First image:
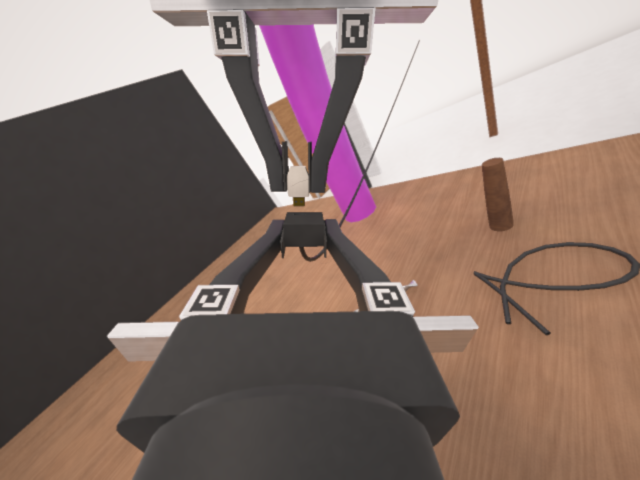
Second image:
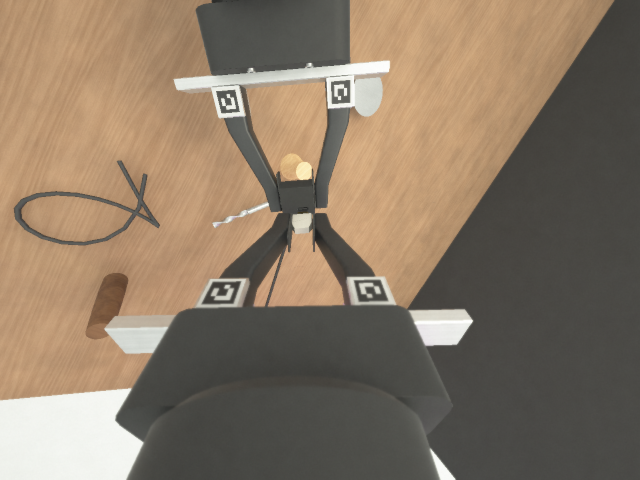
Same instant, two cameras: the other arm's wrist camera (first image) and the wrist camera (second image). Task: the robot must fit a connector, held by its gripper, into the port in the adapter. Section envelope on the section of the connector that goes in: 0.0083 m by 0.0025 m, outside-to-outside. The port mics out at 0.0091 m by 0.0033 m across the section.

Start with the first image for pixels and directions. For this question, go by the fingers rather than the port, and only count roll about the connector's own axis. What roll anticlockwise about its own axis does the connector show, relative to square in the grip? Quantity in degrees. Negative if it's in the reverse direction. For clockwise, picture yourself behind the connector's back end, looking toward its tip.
5

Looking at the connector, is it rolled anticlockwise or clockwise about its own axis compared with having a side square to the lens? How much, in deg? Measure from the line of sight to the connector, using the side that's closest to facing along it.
Can't tell exactly from this view: somewhere between 18 degrees clockwise and 20 degrees anticlockwise. I'd look again from closer, or from another side.

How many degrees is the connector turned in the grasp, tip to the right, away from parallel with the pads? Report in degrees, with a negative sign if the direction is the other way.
0
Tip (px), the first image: [299, 205]
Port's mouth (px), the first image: [299, 214]
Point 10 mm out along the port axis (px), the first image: [298, 200]
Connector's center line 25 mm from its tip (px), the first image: [297, 167]
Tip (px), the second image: [302, 213]
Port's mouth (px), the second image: [302, 209]
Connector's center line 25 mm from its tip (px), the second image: [301, 230]
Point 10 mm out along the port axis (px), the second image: [302, 215]
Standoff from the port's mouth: 5.8 mm
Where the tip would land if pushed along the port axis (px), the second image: [302, 209]
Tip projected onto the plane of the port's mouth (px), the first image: [299, 214]
